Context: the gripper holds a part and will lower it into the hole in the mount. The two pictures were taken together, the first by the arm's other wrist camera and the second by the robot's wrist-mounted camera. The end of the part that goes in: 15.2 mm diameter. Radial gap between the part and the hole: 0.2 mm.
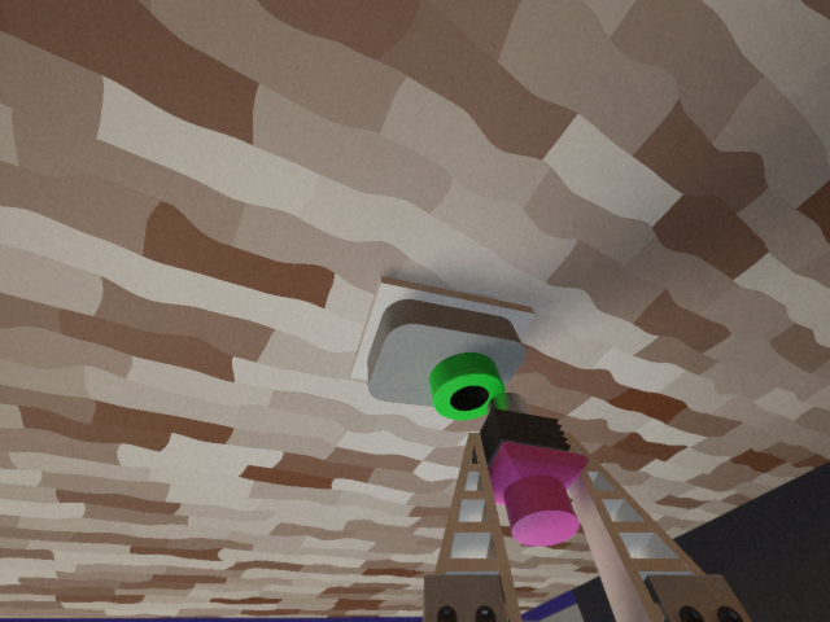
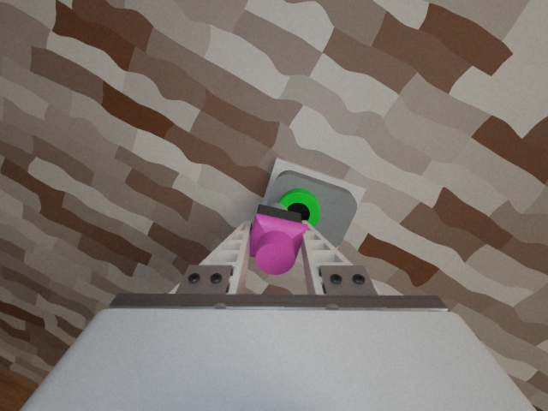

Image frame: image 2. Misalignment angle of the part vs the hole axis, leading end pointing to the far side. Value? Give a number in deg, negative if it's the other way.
-5.7

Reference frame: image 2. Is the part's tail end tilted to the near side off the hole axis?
No

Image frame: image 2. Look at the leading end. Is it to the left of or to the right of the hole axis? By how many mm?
13.5 mm left

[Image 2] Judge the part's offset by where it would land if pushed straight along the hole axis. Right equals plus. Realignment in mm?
13.5 mm
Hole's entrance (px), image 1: (469, 398)
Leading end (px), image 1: (506, 406)
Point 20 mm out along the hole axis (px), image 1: (483, 445)
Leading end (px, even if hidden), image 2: (276, 213)
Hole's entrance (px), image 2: (297, 214)
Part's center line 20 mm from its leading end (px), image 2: (275, 229)
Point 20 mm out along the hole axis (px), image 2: (296, 226)
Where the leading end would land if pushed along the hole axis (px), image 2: (276, 211)
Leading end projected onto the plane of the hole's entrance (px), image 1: (502, 397)
